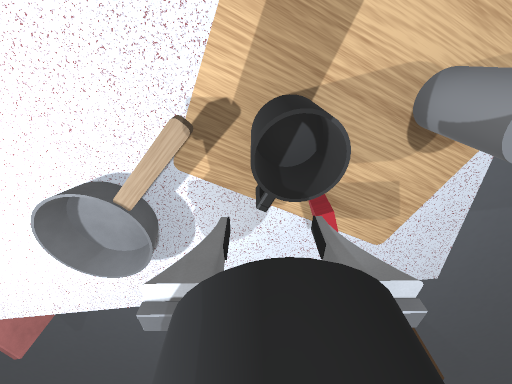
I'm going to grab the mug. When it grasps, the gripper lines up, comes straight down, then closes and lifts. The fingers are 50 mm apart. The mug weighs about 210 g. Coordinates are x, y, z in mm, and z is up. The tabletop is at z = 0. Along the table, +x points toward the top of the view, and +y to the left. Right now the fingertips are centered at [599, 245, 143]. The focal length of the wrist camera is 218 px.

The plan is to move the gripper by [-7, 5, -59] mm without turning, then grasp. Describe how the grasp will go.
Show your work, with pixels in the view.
Open fingertips: [231, 185] and [289, 184]
Their height above the table: 85 mm
Way in: clear.
Between the pads: nothing. They close 9 mm short of it.
Answer: The fingers miss it, and close on air.
